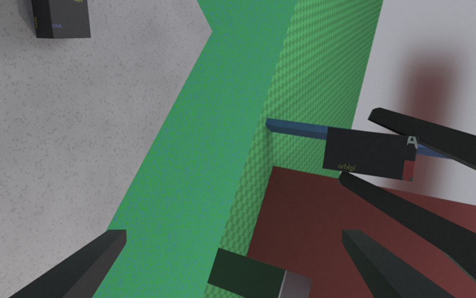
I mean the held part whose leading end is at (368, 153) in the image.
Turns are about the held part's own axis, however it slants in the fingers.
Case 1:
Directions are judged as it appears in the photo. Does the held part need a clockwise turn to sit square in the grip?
yes
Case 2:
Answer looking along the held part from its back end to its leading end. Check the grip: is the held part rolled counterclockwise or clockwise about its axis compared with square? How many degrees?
18° clockwise
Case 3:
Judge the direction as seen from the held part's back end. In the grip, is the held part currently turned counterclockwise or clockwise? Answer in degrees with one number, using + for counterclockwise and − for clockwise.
-18
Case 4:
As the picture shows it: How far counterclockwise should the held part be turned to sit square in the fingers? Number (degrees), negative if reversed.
-18
